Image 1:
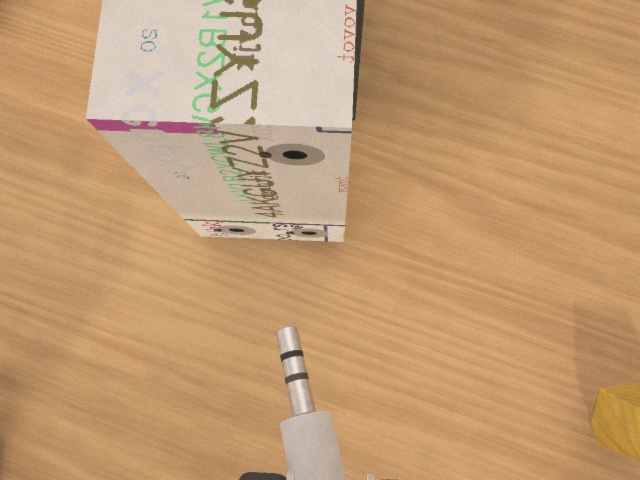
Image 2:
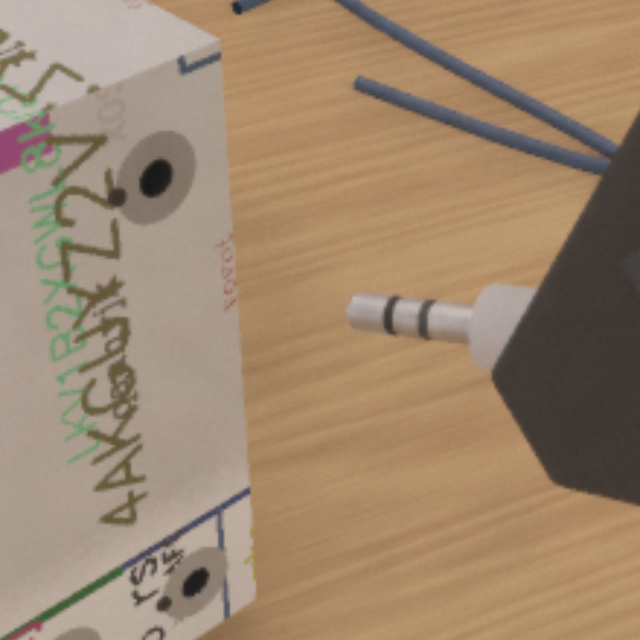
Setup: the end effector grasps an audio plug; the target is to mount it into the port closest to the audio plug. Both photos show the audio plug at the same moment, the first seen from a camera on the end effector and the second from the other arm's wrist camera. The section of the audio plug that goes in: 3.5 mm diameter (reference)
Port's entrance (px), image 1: [294, 154]
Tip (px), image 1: [285, 327]
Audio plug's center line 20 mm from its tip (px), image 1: [314, 461]
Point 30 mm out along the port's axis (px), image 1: [284, 340]
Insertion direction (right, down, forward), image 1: [0.05, -0.97, 0.22]
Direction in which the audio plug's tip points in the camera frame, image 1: [-0.22, -0.87, 0.43]
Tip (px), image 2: [353, 310]
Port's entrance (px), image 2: [156, 178]
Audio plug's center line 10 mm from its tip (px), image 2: [450, 322]
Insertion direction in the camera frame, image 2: [-0.72, -0.45, 0.53]
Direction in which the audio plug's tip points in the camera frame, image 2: [-0.87, -0.13, 0.48]
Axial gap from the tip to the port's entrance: 28.0 mm
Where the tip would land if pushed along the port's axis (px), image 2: [157, 189]
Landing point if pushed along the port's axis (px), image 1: [295, 157]
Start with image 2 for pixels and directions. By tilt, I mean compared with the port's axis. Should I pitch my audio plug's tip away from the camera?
Yes.
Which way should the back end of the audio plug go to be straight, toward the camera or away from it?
Toward the camera, by 2°.
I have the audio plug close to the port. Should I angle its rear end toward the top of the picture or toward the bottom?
Bottom
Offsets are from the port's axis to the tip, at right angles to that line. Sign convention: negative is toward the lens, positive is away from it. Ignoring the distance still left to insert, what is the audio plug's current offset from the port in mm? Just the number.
1.0
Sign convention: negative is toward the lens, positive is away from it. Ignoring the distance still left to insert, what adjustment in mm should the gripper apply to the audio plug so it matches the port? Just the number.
-1.0
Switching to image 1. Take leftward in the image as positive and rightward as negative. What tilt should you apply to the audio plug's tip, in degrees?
-15°
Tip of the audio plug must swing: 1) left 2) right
2
